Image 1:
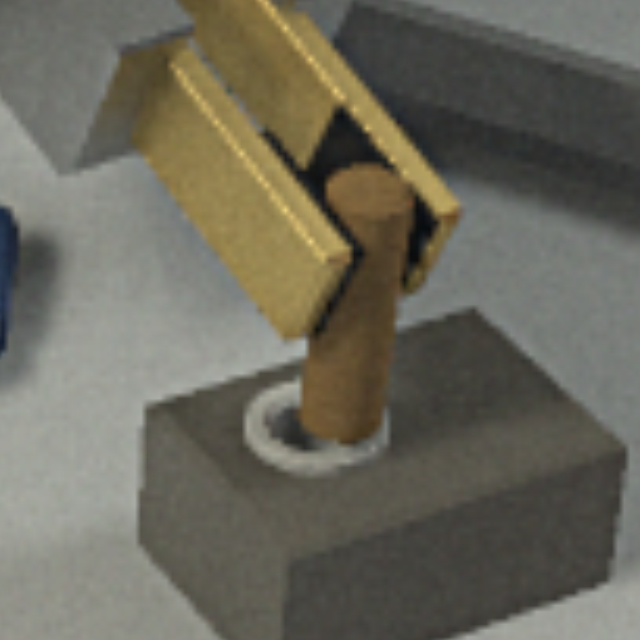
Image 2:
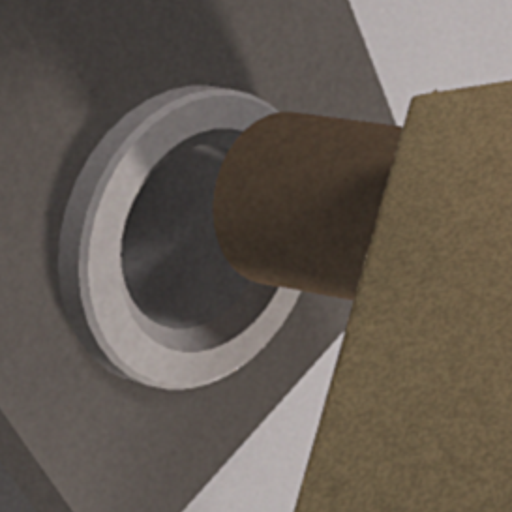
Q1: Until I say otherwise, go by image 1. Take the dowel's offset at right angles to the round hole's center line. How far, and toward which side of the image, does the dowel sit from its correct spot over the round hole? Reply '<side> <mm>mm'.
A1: right 3mm
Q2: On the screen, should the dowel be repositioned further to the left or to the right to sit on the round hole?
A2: It should be repositioned further to the left.
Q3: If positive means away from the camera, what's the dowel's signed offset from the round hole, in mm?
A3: -3 mm
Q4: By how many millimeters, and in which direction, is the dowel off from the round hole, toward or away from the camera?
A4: 3 mm toward the camera
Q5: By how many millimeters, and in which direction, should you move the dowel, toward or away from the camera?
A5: 3 mm away from the camera
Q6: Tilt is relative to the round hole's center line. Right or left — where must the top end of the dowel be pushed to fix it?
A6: It must be pushed to the left.
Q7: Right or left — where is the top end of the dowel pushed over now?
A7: It is pushed over to the right.
